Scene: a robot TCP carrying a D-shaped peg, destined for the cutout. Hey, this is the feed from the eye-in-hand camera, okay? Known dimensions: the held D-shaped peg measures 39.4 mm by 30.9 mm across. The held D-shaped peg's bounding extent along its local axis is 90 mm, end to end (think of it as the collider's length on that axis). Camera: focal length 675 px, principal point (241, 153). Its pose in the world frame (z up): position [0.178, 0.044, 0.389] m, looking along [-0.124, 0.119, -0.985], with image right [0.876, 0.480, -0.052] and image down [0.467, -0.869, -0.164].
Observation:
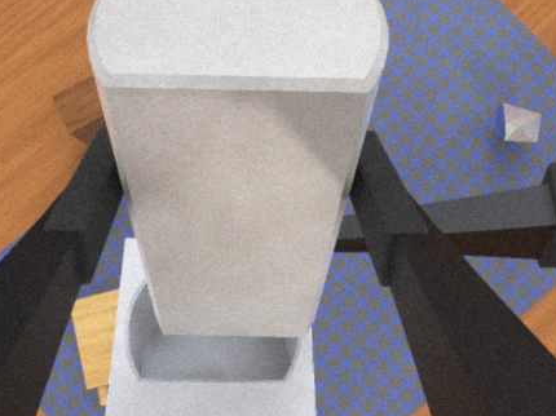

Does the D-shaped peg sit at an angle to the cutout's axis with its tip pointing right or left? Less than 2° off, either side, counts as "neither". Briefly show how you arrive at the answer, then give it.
Tip at (235, 291)
50 mm back along its center line: (236, 180)
If it were straight, that would be at (236, 180)
The difference has a component of 0.0 px left
At about 5.61 px/mm, that's 0.0 / 5.61 = 0.0 mm
Its rear end leans asin(0.0 / 50) = 0° that way
=> neither
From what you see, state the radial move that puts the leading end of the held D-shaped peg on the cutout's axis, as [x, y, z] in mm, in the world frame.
[-3.2, -5.6, 1.9]
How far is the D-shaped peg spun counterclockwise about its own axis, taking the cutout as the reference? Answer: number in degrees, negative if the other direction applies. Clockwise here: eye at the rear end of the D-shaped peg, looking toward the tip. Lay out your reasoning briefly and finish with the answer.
Across its tip, its midline runs from (158, 290) to (312, 293)
Matched to the cutout, that would run from (158, 291) to (312, 292)
So it's rolled about 1° clockwise
=> -1
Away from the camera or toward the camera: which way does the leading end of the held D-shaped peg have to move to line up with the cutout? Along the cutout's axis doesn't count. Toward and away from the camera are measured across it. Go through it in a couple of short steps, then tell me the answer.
Tip at (235, 291), cutout at (213, 325)
Gap along the axis ≈ 12.7 mm
Pushed straight in, it lands at (235, 311)
Its miss has a component of 13.3 px away from the camera
Scale that way ≈ 3.8 px/mm
Offset = 13.3 / 3.8 = 3.5 mm
=> toward
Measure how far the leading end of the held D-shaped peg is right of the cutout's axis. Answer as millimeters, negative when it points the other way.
5.7
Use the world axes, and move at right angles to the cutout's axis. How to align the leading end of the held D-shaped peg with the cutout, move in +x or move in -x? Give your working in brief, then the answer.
Move right ≈ -5.7 mm, along [0.86, 0.51, -0.08]
Move away from the camera ≈ -3.5 mm, along [-0.49, 0.76, -0.42]
x: -5.7 × 0.86 + -3.5 × -0.49 = -3.2 mm
=> -x
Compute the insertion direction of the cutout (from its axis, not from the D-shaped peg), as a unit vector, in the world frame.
[0.15, -0.40, -0.90]
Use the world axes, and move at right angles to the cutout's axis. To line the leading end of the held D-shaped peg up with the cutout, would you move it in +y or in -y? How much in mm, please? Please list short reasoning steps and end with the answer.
Move right ≈ -5.7 mm, along [0.86, 0.51, -0.08]
Move away from the camera ≈ -3.5 mm, along [-0.49, 0.76, -0.42]
y: -5.7 × 0.51 + -3.5 × 0.76 = -5.6 mm
=> -y, 5.6 mm
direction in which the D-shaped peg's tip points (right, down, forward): [-0.01, 0.57, 0.82]
